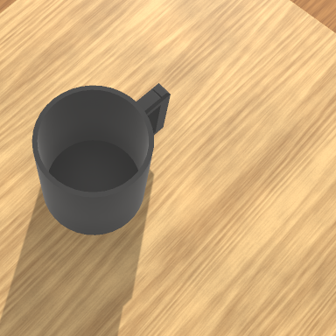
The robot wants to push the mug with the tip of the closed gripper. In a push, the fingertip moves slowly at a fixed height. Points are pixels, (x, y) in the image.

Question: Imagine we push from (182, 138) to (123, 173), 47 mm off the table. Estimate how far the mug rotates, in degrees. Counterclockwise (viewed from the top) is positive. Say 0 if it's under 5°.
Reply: -22
